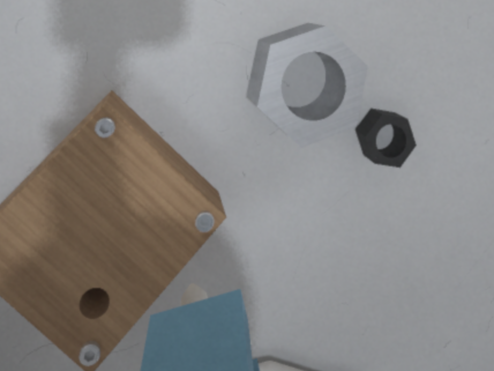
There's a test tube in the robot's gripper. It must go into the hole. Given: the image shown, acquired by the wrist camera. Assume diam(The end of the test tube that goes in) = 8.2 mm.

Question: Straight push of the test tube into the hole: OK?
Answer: Not yet. Swing the test tube's rear end 2° away from the camera, pivoting on its tip. Move the test tube 30.6 mm left and 7.6 mm away from the camera. Then slide it straight in.
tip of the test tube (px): [192, 286]
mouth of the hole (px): [94, 303]
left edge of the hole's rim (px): [79, 304]
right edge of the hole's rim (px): [109, 301]
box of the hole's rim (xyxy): [79, 287, 109, 318]
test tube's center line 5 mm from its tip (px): [193, 296]
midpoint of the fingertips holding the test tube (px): [207, 350]
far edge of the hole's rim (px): [93, 318]
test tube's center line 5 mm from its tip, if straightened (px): [193, 297]
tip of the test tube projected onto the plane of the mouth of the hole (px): [190, 271]
